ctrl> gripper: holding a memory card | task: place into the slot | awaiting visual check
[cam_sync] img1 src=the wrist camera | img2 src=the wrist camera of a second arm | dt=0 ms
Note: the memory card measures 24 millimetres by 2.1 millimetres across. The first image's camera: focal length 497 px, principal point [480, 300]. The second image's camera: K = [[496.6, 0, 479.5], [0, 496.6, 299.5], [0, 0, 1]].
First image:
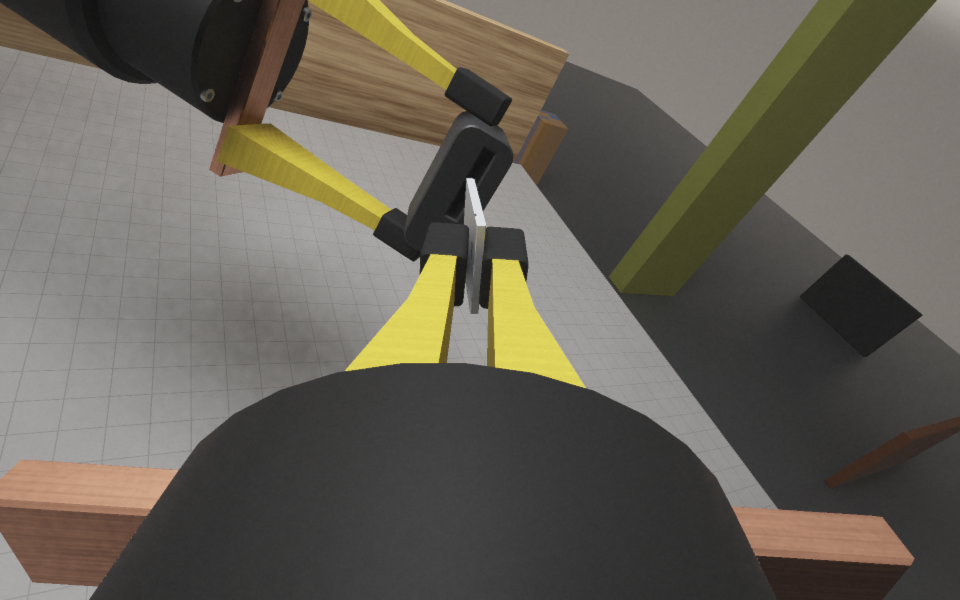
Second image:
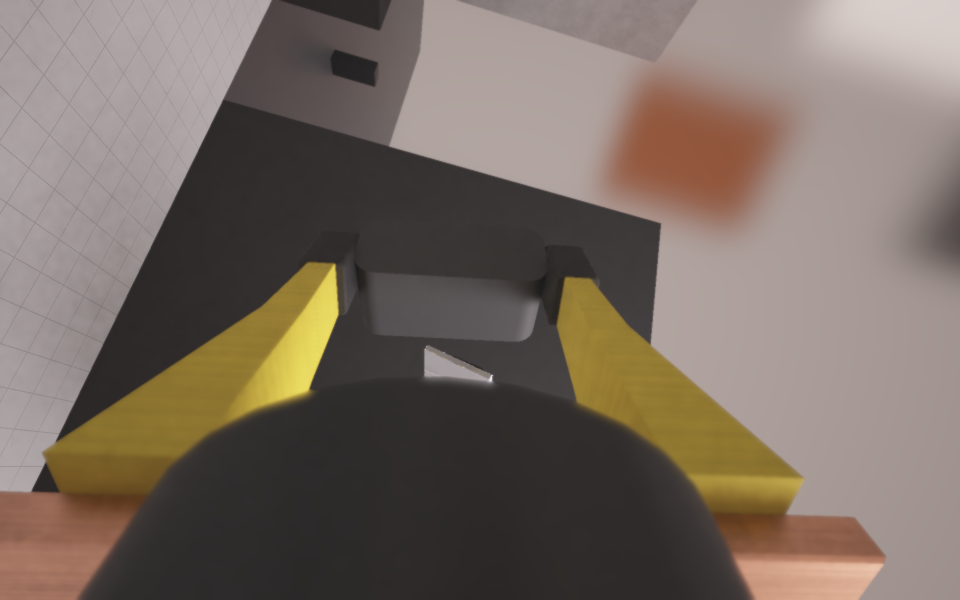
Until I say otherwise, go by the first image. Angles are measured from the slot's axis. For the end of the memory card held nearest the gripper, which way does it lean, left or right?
right
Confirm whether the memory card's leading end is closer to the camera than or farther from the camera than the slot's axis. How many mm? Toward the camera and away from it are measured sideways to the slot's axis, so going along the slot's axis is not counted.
Farther, 1.3 mm
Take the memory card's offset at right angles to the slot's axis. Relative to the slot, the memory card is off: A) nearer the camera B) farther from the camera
B
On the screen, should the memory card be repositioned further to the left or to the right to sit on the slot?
It should be repositioned further to the right.
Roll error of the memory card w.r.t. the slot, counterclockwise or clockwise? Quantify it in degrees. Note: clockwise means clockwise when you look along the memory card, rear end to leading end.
Counterclockwise, 26°
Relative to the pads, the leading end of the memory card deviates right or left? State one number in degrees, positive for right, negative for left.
-7
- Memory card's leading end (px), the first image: [467, 218]
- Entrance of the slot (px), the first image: [470, 185]
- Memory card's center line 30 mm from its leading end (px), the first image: [476, 268]
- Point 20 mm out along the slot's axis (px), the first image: [472, 207]
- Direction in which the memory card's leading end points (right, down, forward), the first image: [-0.10, -0.53, 0.84]
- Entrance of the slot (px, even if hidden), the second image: [469, 308]
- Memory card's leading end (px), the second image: [457, 361]
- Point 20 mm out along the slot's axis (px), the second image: [465, 350]
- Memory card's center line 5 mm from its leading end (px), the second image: [457, 370]
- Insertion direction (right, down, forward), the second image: [0.08, -0.68, -0.72]
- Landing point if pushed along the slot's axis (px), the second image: [462, 309]
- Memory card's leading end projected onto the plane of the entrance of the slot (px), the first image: [464, 190]
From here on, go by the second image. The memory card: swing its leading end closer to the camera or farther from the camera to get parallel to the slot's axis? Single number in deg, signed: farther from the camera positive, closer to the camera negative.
3
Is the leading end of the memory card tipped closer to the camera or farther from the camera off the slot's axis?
Closer
